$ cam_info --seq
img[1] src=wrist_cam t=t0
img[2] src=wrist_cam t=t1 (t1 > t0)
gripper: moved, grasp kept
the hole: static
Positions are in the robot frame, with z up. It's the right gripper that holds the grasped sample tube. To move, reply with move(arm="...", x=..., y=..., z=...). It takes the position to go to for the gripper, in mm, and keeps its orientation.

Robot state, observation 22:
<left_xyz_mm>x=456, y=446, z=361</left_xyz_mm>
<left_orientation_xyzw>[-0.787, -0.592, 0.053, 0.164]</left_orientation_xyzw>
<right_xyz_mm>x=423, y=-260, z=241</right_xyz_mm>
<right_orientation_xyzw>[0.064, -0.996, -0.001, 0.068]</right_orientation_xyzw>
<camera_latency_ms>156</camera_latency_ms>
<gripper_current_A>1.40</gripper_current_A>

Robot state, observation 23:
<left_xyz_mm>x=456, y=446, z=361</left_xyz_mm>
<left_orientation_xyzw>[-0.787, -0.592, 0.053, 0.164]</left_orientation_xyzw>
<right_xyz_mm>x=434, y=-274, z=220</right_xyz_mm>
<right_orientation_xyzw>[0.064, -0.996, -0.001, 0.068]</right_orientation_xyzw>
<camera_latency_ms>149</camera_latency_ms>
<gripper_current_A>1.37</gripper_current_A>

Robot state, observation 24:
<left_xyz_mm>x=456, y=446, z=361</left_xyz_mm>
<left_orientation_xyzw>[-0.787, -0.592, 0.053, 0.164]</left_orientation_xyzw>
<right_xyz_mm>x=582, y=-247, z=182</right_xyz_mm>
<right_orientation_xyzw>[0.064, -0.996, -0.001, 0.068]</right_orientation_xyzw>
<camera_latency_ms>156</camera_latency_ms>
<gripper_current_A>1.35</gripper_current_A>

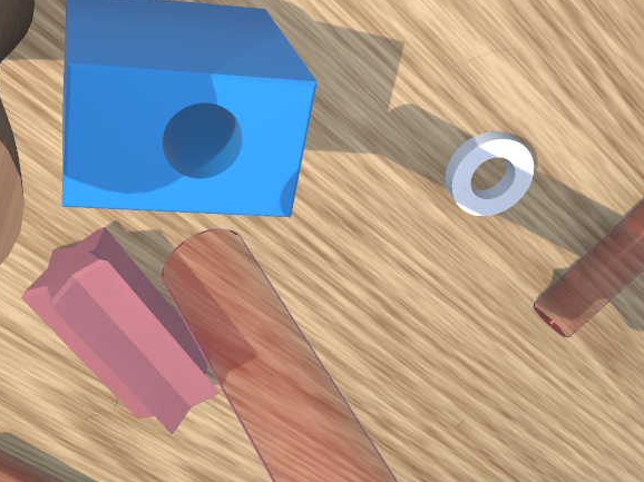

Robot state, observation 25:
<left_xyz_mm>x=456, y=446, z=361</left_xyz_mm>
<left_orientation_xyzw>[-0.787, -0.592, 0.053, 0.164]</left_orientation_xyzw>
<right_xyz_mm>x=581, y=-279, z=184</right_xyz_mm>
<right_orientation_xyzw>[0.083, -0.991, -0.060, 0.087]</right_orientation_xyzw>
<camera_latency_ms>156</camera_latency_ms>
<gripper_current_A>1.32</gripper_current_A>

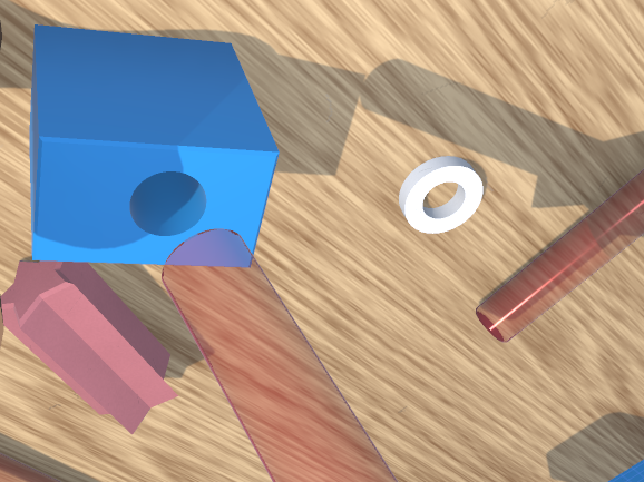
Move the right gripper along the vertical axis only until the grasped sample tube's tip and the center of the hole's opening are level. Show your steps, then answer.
Now at x=581, y=-279, z=184
Move by x=0, y=0, z=-44
x: 581 + 0 = 581
y: -279 + 0 = -279
z: 184 - 44 = 140
=> move(arm="right", x=581, y=-279, z=140)
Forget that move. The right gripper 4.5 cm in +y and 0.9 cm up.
move(arm="right", x=581, y=-234, z=193)
